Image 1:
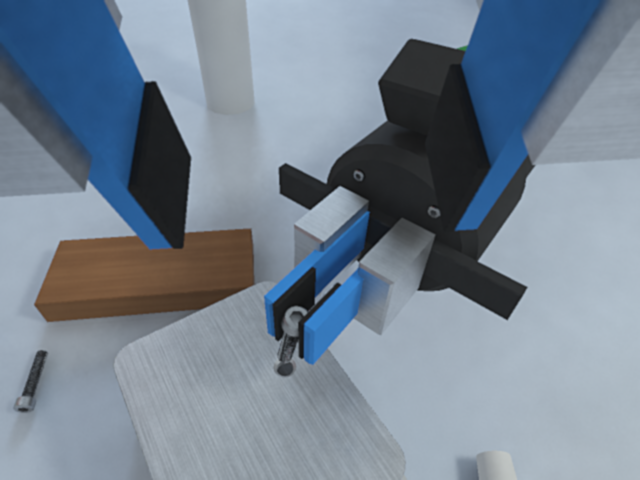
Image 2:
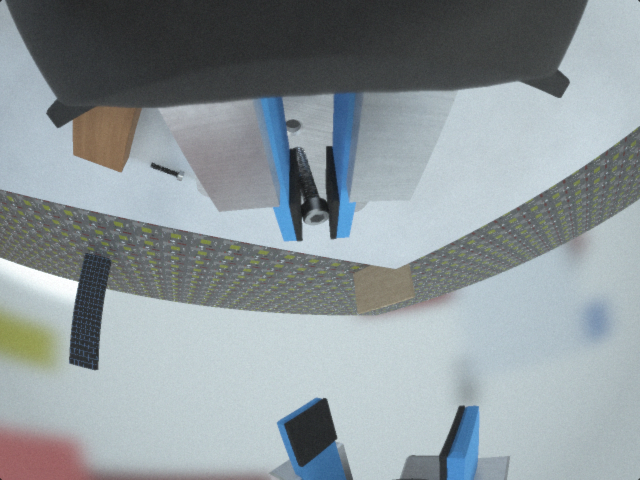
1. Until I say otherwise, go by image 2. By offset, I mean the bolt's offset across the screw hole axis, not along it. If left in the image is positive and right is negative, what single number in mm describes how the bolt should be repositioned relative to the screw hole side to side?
+2.1 mm
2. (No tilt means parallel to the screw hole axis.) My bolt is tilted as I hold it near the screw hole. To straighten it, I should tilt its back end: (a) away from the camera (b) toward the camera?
a
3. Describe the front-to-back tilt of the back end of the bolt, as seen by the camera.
Leaning toward the camera
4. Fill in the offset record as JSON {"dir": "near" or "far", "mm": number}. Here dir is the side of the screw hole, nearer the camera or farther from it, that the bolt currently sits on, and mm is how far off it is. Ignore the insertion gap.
{"dir": "far", "mm": 1.7}
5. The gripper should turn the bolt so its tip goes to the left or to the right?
So the tip goes to the right.
